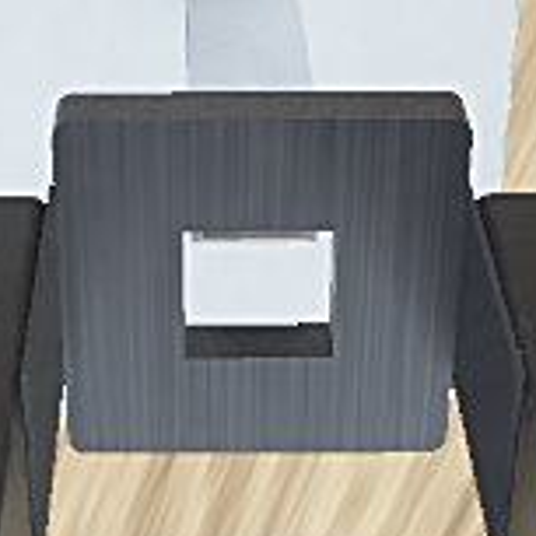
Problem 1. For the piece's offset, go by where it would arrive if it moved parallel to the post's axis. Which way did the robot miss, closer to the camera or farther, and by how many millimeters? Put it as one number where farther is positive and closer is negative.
+1 mm
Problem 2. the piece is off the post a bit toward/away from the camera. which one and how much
away, 1 mm
